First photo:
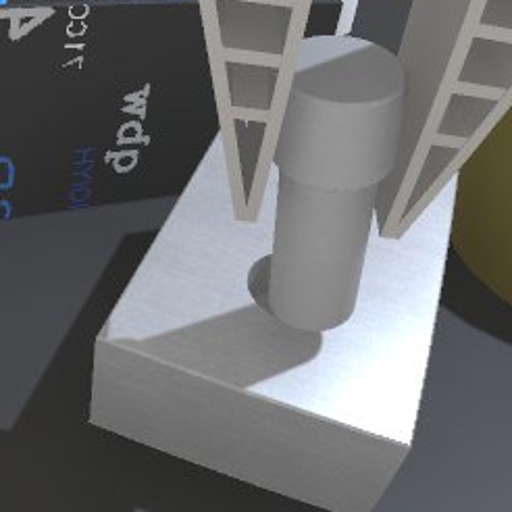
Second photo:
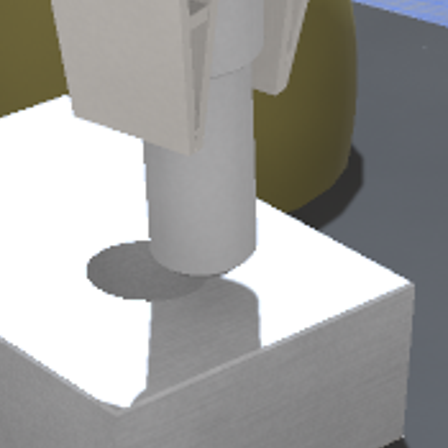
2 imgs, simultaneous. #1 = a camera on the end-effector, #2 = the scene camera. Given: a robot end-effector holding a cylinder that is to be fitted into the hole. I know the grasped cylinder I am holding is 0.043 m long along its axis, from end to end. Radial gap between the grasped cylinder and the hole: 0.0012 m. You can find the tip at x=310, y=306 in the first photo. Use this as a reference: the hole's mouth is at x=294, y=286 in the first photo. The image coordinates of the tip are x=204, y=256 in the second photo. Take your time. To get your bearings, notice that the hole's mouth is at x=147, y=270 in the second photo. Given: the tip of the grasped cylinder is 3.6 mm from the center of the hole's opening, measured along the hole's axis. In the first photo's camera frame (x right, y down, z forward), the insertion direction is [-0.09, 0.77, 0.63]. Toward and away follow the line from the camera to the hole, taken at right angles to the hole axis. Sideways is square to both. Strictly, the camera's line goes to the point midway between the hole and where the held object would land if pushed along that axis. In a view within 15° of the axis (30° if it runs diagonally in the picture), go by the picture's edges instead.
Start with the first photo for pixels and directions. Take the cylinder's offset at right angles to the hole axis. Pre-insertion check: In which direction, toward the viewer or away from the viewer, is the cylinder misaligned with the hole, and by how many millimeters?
Toward the viewer, 6.7 mm

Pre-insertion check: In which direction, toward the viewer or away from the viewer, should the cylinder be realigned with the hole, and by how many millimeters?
Away from the viewer, 6.7 mm

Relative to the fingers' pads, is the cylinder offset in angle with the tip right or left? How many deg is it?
7 degrees right

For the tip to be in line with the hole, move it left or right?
Left

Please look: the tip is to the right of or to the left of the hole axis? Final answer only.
Right

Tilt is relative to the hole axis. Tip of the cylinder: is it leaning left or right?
Right.

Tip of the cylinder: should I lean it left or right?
Left.
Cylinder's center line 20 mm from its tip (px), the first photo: x=324, y=209
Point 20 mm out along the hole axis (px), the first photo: x=322, y=194
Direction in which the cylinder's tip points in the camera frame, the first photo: [0.04, 0.78, 0.63]
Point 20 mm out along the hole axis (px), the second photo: x=148, y=126
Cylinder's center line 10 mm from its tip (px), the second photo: x=200, y=189
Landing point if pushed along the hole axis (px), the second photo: x=203, y=281
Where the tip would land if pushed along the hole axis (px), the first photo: x=305, y=321

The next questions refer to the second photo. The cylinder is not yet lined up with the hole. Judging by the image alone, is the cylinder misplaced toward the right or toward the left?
Toward the right

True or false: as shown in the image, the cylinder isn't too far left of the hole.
True
